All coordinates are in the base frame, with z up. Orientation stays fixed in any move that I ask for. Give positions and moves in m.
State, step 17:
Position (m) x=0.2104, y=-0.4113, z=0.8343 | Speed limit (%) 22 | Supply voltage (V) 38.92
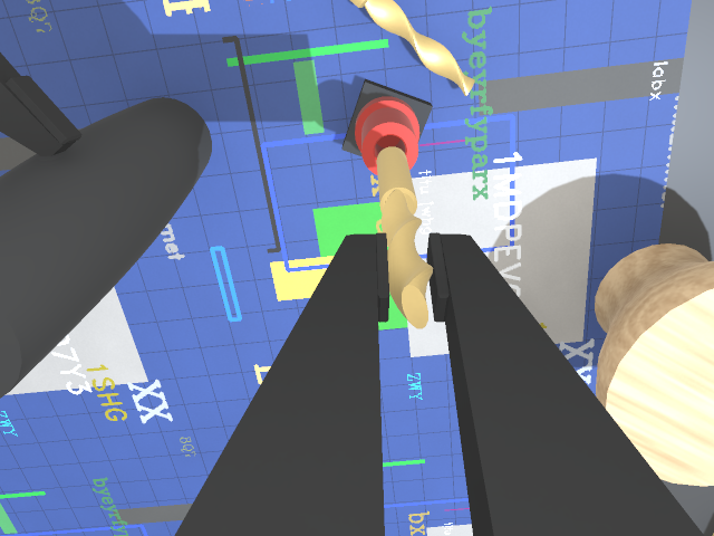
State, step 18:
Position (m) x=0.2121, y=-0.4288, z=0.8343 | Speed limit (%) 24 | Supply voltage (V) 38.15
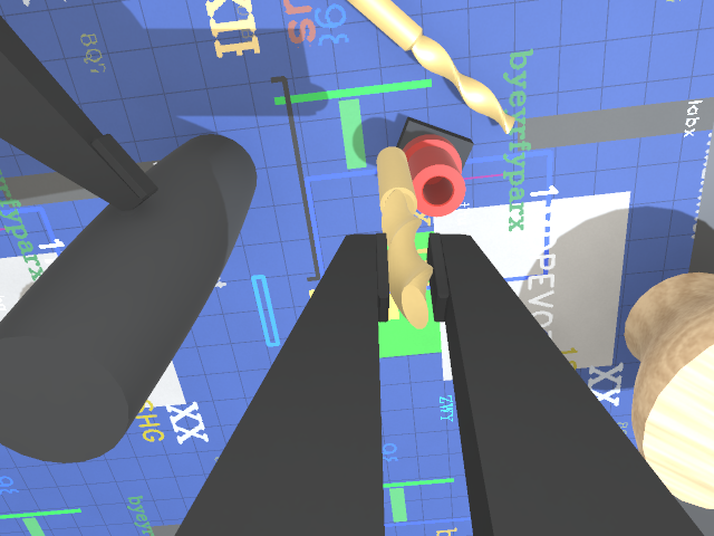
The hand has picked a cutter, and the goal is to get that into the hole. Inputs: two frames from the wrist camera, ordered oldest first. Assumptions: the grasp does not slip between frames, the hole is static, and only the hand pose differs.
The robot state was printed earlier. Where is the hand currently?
x=0.2121, y=-0.4288, z=0.8343
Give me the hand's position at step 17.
x=0.2104, y=-0.4113, z=0.8343
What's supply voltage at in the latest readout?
38.15 V
